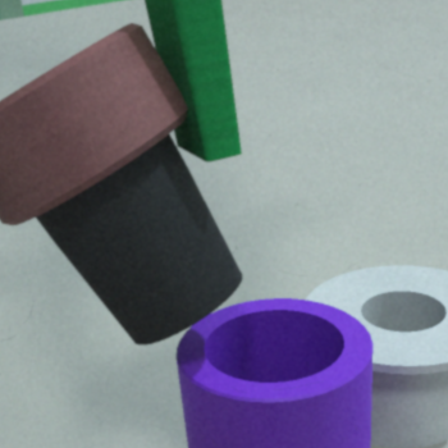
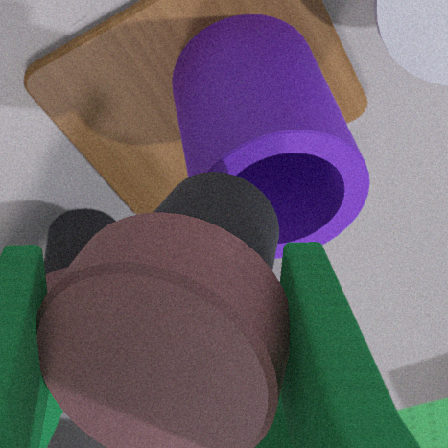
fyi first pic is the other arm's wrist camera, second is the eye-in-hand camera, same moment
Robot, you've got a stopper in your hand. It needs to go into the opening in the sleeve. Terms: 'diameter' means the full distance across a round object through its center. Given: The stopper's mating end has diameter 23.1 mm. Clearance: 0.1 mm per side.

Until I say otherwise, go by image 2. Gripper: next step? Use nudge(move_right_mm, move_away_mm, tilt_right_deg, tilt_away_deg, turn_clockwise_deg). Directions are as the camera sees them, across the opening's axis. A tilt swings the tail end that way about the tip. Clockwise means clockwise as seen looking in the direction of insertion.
nudge(11.9, 6.6, 18, 21, 0)
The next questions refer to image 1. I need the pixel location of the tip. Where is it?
x=187, y=306
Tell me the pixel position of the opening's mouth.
x=274, y=343
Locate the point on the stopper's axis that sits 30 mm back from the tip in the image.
x=79, y=138
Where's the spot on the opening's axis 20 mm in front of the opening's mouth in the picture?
x=268, y=232
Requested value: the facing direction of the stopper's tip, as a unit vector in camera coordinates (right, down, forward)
[0.48, 0.78, 0.40]
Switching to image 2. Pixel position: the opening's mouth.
x=282, y=201
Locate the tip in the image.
x=219, y=225
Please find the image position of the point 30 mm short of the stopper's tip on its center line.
x=168, y=331
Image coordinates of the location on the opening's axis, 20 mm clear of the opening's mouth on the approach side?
x=309, y=284
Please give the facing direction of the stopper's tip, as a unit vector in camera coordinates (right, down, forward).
[0.32, -0.41, 0.85]
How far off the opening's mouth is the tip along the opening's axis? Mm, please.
8 mm
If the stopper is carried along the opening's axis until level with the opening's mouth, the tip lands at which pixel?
x=212, y=192
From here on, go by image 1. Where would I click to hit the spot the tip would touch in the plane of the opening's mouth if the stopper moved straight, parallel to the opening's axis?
x=192, y=350
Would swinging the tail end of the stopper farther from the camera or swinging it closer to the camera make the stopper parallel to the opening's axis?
closer
